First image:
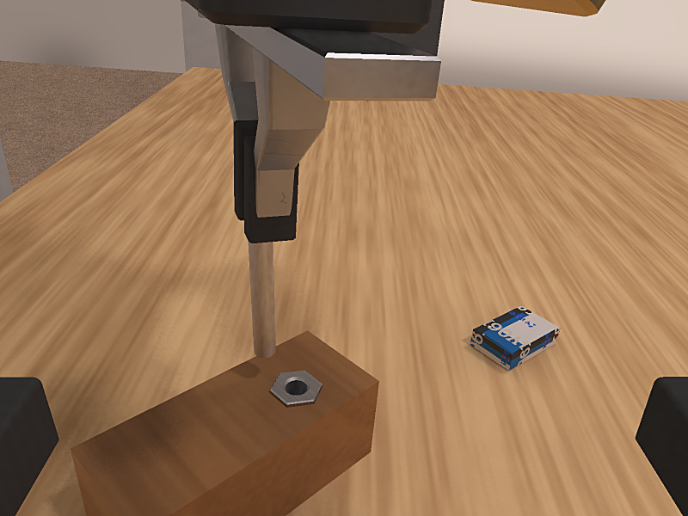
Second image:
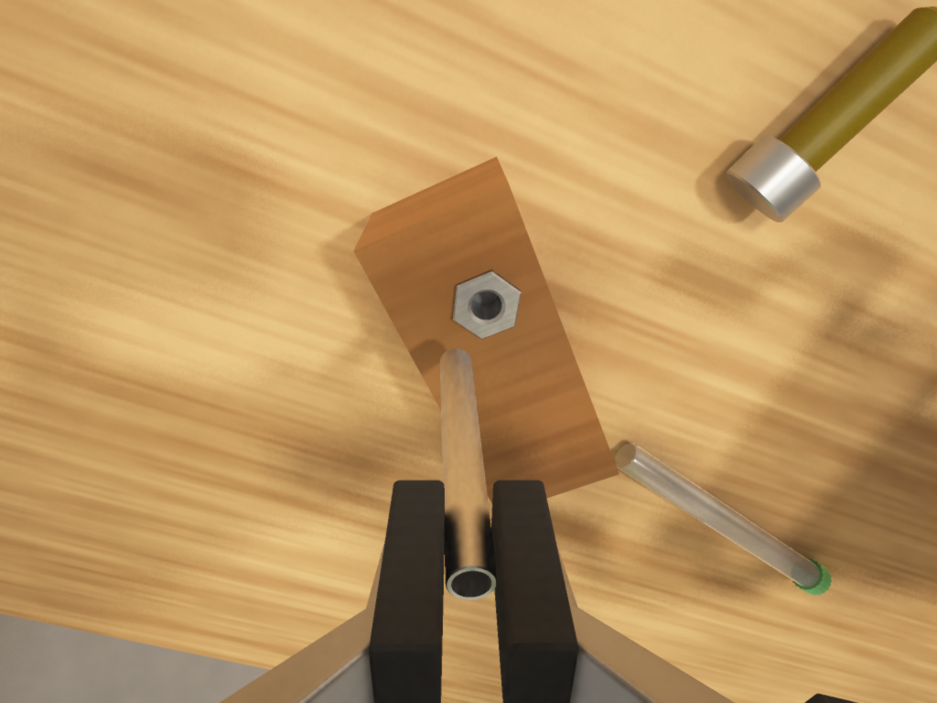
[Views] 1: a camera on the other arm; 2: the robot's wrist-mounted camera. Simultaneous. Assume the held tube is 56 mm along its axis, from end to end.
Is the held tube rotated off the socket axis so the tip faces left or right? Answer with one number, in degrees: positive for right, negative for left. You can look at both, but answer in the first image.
1

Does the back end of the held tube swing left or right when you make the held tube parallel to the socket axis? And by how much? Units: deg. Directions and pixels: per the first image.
Right, 1 degree

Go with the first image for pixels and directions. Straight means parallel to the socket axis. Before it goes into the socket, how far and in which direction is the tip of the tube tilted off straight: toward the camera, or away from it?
2° away from the camera

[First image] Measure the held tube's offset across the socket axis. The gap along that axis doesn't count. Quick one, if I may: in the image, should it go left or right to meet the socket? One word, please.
right

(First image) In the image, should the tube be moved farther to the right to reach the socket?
Yes

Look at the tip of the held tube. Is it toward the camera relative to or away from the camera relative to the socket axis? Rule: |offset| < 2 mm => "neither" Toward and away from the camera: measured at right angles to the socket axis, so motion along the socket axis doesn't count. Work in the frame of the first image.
Away

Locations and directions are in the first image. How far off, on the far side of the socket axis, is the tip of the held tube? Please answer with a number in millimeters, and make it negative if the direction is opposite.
4.7
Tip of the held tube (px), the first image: (264, 350)
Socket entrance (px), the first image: (296, 385)
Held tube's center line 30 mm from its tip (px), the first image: (261, 269)
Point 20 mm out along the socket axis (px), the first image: (297, 334)
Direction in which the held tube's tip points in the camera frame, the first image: [-0.04, 0.86, 0.51]
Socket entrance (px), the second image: (486, 307)
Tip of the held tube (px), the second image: (455, 362)
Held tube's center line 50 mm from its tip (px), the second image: (468, 547)
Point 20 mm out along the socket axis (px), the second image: (492, 348)
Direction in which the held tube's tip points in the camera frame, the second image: [-0.05, -0.51, 0.86]
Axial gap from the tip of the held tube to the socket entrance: 10.4 mm
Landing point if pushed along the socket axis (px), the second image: (455, 340)
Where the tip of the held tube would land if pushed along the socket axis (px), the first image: (265, 376)

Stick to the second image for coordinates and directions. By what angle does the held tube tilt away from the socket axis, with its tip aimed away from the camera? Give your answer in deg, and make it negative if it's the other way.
-2

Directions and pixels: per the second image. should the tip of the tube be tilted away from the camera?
yes
